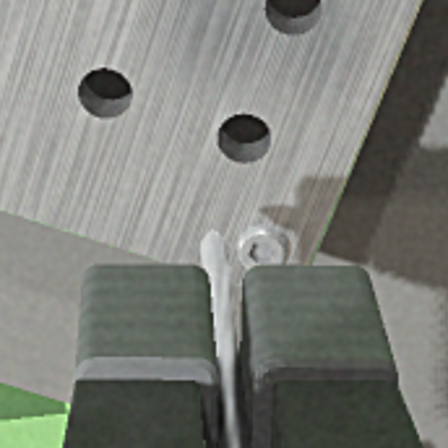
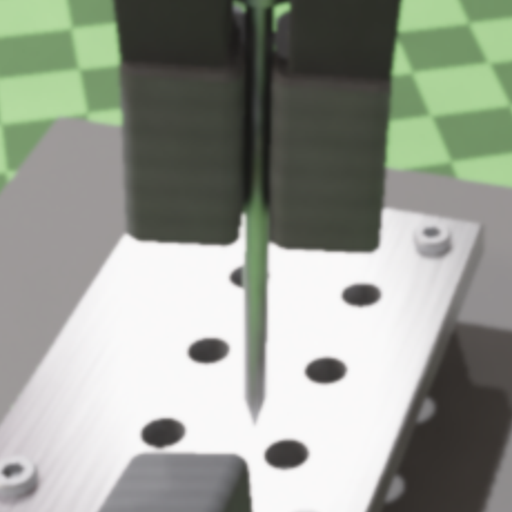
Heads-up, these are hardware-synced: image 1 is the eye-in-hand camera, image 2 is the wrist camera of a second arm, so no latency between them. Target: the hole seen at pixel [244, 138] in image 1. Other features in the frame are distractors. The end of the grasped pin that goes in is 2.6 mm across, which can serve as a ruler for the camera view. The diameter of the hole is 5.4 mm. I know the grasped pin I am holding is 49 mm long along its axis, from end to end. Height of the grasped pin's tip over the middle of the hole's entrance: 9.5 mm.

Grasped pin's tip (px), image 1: [212, 230]
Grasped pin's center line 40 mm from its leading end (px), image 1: [232, 440]
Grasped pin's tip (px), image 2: [254, 426]
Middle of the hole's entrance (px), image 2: [286, 454]
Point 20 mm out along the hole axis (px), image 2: [271, 314]
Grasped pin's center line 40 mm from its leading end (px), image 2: [259, 73]
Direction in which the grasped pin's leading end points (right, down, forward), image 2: [-0.13, 0.77, 0.62]
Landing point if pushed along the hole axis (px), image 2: [262, 489]
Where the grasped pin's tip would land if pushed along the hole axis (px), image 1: [218, 186]
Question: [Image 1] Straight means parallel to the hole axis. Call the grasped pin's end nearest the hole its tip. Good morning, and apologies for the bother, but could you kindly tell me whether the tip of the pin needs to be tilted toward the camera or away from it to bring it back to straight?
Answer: Toward
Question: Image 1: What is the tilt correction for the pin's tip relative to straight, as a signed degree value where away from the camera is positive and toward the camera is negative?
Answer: -6°
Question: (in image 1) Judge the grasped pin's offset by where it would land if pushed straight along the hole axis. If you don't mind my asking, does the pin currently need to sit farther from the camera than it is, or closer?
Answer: closer
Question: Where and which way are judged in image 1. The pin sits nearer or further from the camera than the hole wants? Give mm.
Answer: Further, 5.5 mm.
